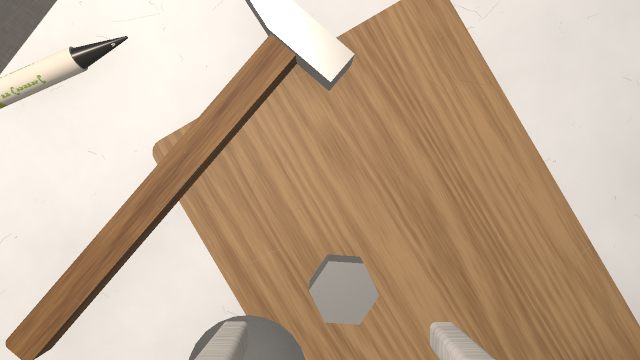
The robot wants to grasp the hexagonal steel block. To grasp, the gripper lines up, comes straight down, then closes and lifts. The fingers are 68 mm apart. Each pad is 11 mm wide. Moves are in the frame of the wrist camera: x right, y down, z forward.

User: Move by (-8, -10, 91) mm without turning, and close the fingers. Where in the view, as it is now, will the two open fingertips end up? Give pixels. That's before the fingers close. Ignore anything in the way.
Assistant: (263, 258) and (373, 259)

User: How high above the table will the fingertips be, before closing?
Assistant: 11 mm

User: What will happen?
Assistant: It slips out as the fingers close.

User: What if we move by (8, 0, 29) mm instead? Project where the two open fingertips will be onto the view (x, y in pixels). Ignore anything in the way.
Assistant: (278, 308) and (428, 308)

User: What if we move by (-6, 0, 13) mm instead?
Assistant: (239, 322) and (405, 322)

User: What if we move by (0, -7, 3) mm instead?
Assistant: (250, 313) and (427, 314)

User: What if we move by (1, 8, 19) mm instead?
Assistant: (259, 334) and (418, 334)

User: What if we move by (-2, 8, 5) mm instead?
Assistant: (245, 350) and (420, 351)
